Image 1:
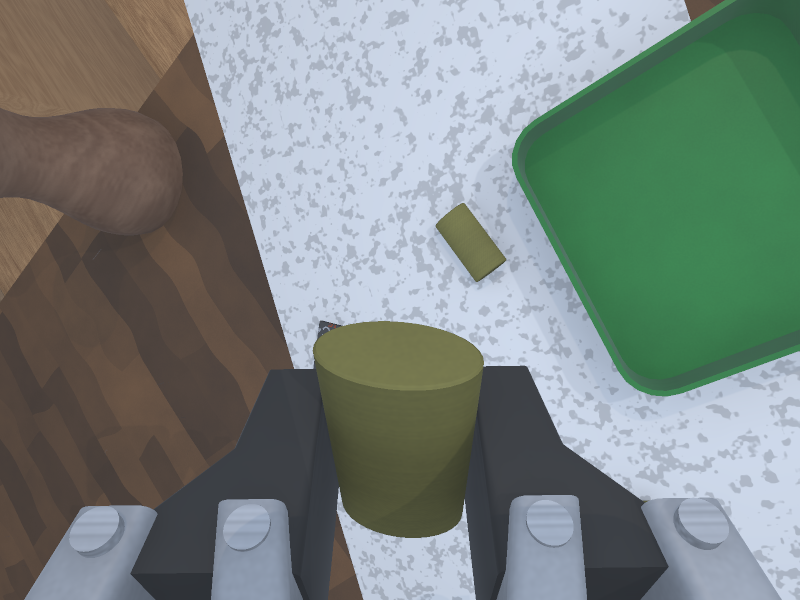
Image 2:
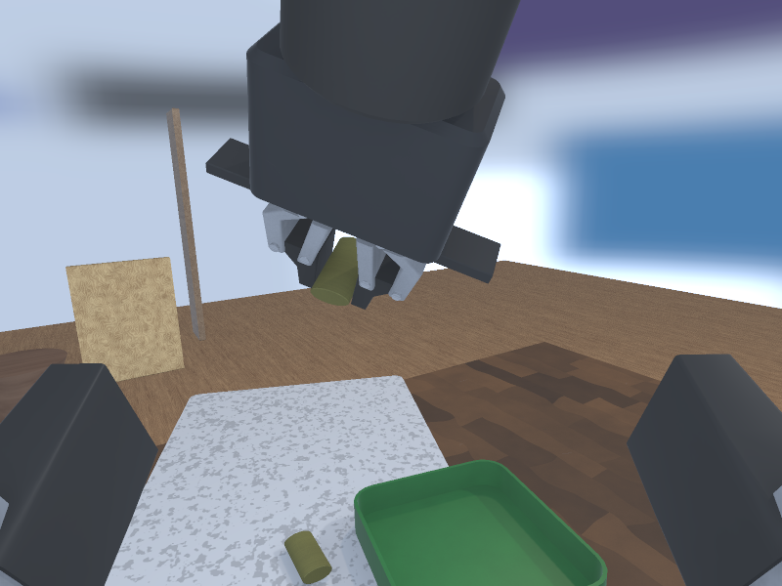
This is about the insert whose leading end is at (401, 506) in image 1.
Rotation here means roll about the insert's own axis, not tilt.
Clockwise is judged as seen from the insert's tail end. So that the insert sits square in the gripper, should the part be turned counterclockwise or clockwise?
counterclockwise

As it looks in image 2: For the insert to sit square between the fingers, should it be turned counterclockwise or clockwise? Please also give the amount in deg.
clockwise, 8.9°

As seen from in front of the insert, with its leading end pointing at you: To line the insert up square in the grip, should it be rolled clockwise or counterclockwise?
clockwise

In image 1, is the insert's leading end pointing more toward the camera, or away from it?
away

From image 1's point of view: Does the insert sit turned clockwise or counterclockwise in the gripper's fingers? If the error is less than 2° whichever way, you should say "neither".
clockwise
